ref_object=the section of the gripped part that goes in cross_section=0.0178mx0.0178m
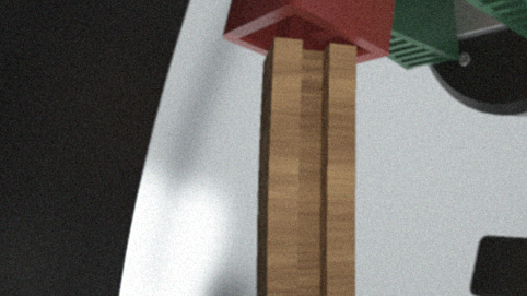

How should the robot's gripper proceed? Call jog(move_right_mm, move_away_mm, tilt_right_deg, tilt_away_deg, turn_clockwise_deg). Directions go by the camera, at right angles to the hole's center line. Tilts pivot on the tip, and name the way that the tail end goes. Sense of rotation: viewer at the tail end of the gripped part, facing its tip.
jog(-1.2, -1.6, -7, -2, 26)

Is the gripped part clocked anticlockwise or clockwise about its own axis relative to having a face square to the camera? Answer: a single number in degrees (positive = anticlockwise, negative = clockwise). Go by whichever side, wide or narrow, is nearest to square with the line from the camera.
-12

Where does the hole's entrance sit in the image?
[303, 45]

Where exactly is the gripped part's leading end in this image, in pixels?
[307, 54]

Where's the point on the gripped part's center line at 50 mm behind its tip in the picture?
[302, 278]

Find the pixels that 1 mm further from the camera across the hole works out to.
1.7

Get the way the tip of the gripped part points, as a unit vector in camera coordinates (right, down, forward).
[0.00, -0.98, 0.22]

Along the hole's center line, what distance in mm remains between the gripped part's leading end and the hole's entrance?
1.5 mm

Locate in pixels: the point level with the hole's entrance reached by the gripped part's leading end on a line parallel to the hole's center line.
[308, 48]
